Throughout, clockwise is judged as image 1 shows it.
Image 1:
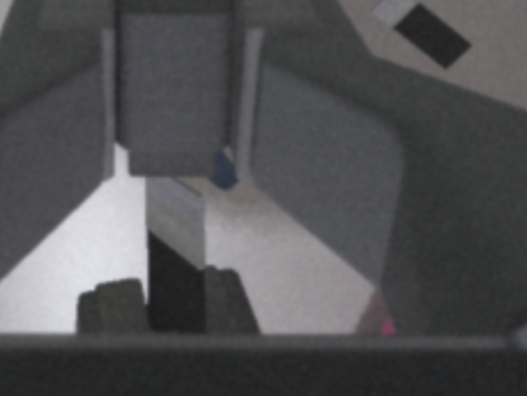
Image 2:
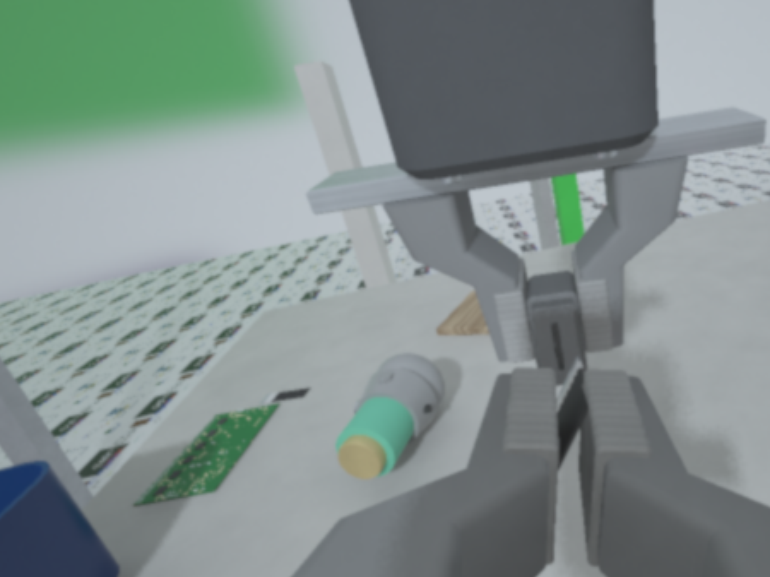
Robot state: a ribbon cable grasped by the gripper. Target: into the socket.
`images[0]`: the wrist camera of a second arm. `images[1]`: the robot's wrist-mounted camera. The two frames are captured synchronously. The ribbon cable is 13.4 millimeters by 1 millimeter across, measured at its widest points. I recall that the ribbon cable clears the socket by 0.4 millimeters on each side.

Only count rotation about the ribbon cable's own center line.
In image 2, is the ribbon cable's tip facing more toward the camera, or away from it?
away
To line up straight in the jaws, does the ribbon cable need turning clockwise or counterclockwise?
clockwise
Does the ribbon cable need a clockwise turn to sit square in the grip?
yes
